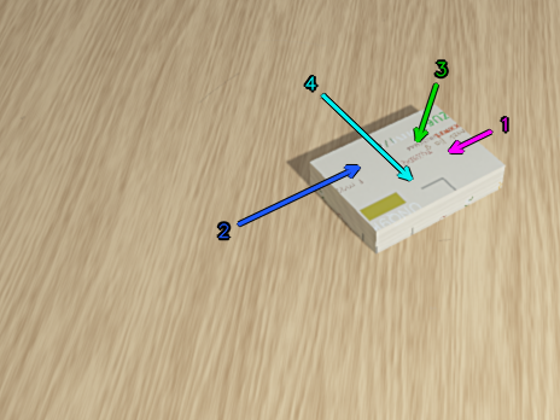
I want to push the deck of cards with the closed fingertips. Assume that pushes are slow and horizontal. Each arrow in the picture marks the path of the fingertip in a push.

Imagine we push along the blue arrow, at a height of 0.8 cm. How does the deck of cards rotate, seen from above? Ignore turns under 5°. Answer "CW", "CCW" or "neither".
CW
